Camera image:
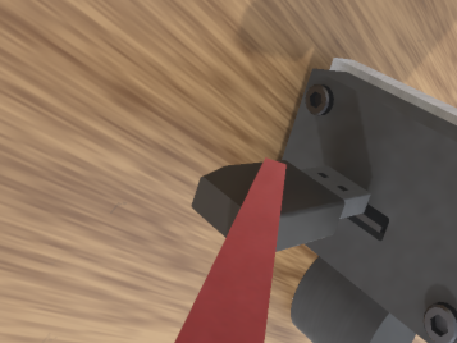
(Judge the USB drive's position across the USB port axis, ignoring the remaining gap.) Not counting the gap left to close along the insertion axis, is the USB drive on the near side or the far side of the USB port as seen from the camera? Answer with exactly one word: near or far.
far
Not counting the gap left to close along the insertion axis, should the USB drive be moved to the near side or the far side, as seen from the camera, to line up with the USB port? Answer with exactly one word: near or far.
near
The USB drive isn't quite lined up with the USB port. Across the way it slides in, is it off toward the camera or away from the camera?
away
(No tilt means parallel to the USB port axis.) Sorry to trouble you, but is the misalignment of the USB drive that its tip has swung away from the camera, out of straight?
Yes
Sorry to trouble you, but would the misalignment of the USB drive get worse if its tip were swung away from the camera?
Yes
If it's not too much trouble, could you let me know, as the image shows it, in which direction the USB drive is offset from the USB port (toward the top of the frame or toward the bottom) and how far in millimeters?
Toward the top of the frame, 5.6 mm
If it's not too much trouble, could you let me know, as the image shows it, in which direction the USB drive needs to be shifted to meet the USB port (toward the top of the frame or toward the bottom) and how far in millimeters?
Toward the bottom of the frame, 5.6 mm
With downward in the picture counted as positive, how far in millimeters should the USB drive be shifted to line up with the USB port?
+5.6 mm
